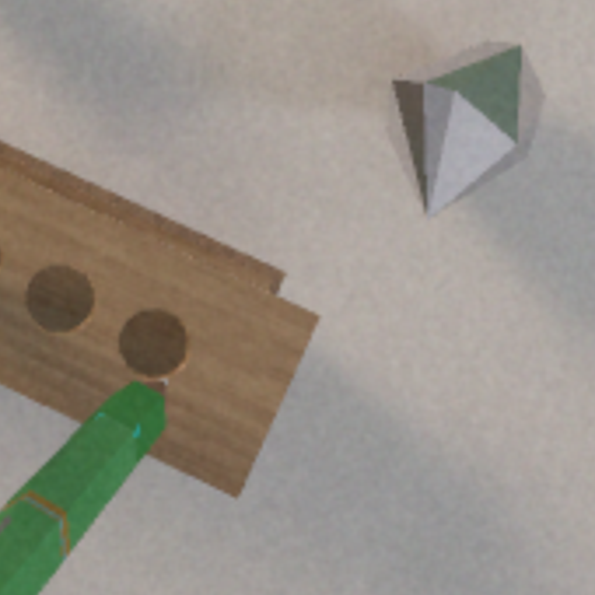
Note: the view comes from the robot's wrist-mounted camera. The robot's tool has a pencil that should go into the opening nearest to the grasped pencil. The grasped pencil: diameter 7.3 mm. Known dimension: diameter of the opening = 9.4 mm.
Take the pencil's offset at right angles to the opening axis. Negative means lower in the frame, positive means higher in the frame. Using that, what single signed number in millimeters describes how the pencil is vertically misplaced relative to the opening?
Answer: -3 mm
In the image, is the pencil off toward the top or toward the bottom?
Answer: Bottom
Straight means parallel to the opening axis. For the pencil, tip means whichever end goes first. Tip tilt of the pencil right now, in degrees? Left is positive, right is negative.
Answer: -19.3°
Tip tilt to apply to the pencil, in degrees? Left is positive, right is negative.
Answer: +19.3°
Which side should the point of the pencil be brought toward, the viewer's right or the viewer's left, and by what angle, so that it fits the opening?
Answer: The viewer's left, 19.3°
